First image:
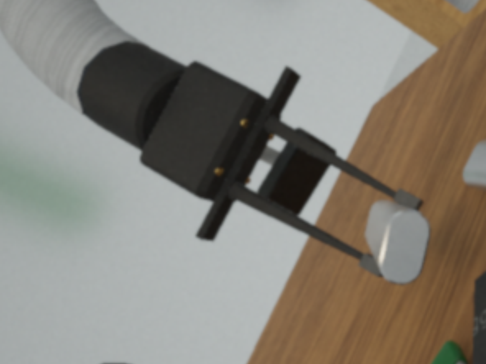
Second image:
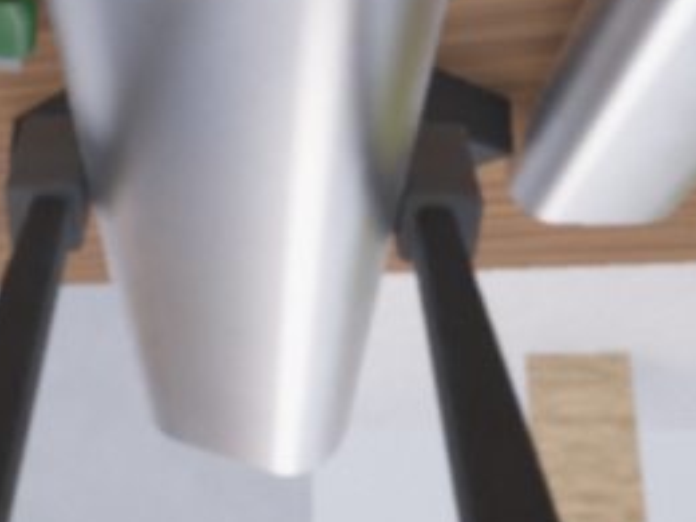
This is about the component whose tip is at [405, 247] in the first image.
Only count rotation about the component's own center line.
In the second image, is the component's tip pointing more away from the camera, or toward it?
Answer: away
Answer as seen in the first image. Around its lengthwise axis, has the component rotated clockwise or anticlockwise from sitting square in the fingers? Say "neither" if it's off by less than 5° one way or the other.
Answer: anticlockwise
